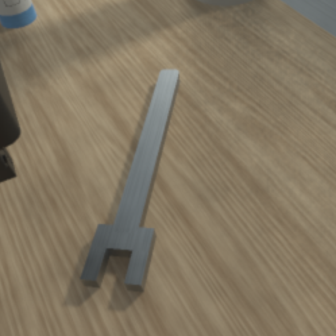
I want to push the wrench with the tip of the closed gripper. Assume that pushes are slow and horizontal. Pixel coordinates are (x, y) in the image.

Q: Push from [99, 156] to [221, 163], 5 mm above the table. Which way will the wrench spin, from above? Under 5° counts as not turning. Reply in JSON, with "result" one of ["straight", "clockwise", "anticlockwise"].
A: {"result": "clockwise"}
